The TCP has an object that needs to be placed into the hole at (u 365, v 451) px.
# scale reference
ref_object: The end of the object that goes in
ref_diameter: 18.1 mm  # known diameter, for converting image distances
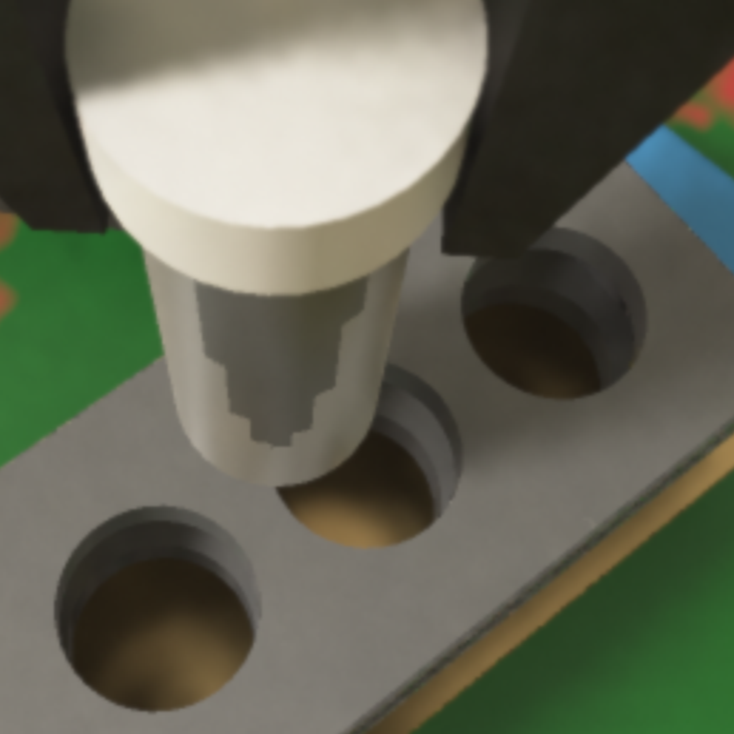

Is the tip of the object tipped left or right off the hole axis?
right

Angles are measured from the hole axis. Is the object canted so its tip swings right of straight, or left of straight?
Right

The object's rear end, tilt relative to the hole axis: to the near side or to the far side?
near side

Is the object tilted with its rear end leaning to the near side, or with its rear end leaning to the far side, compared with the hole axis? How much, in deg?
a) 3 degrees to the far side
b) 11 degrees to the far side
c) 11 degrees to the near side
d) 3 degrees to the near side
d

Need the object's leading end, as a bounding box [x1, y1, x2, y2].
[185, 303, 366, 478]

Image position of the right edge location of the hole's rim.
(461, 472)

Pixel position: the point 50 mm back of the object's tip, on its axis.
(276, 148)

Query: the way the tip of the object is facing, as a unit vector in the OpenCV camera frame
[0.00, 0.37, 0.93]

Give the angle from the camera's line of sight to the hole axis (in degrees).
18 degrees

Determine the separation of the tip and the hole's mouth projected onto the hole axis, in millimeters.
16.0 mm

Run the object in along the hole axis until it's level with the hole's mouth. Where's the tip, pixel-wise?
(269, 443)
